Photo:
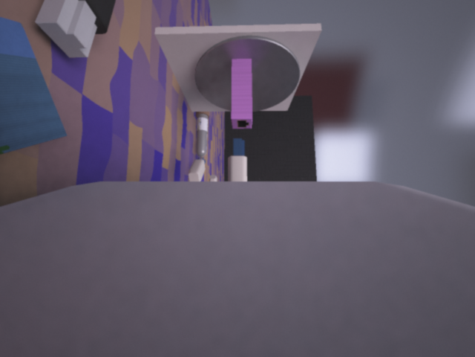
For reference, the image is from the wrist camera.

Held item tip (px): (237, 141)
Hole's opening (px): (241, 124)
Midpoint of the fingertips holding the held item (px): (237, 188)
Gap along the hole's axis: 15 mm
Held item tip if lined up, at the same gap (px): (241, 141)
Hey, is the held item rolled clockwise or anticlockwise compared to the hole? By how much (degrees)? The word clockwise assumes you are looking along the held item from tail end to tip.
Unclear from this view: somewhere between 8.0° clockwise and 25.0° anticlockwise. A closer look or another angle would help.
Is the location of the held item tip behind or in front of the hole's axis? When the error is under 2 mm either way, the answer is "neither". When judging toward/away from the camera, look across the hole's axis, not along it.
neither
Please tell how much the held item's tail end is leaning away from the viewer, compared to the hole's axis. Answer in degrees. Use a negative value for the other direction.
0.0
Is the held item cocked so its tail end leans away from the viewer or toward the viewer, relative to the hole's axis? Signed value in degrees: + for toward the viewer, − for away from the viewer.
0.0
